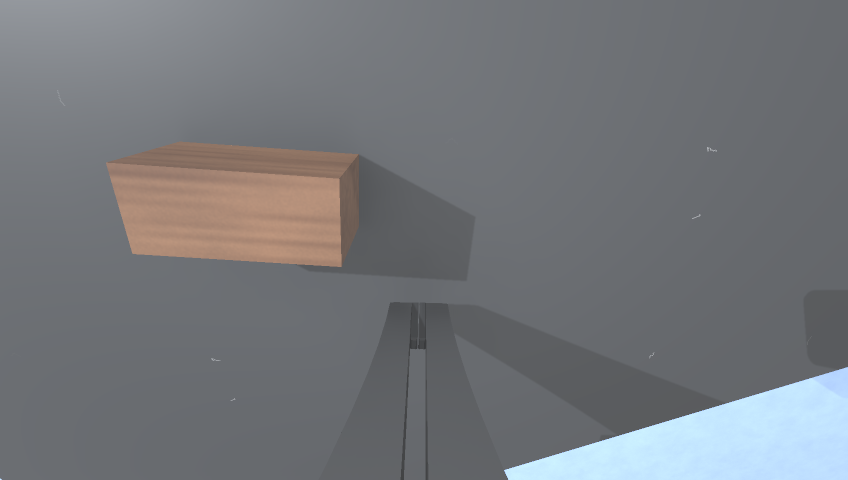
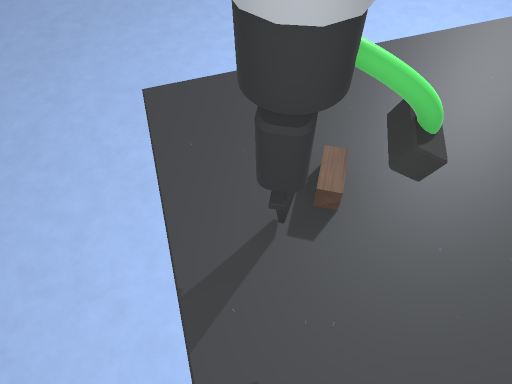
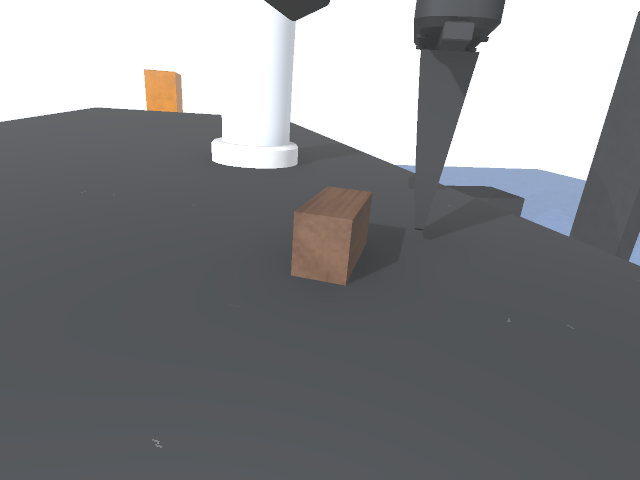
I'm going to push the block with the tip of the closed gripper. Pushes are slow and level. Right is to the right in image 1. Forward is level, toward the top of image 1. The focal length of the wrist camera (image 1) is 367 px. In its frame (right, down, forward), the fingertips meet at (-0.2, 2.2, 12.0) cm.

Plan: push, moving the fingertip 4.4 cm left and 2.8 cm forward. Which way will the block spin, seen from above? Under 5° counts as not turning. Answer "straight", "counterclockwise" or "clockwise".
straight

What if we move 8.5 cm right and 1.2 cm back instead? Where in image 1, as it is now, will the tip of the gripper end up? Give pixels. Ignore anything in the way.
(669, 335)

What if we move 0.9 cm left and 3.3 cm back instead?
(393, 382)

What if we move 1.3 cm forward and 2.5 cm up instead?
(417, 320)
